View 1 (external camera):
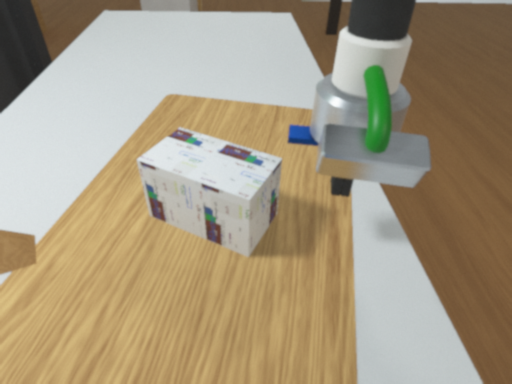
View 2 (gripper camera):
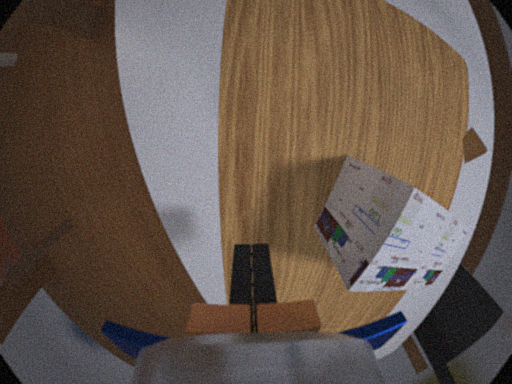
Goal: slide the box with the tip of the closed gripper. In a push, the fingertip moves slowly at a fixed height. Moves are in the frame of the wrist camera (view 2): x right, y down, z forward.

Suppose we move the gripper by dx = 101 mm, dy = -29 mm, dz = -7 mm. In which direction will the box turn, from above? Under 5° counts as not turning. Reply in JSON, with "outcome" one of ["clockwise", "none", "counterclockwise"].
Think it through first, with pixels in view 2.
The push goes from (251, 258) to (412, 202).
In view 2, it goes mostly right.
The center of mass is at (400, 229). Projected to the push's height, it's at (417, 245).
The push's line passes above the center of mass.
Pushing right, above the center of mass, turns it clockwise.
Answer: {"outcome": "clockwise"}

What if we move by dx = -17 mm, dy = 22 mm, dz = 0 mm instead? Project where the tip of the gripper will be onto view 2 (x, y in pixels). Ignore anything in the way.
(222, 292)

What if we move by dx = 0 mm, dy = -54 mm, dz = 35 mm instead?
(252, 166)

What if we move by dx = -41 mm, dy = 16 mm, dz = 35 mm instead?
(198, 260)

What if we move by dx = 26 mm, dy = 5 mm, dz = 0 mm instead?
(297, 265)

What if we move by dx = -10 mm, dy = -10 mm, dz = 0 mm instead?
(232, 240)

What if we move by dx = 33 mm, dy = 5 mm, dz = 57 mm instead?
(292, 239)

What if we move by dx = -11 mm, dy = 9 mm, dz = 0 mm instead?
(231, 272)

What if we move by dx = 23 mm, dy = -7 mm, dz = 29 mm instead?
(286, 234)
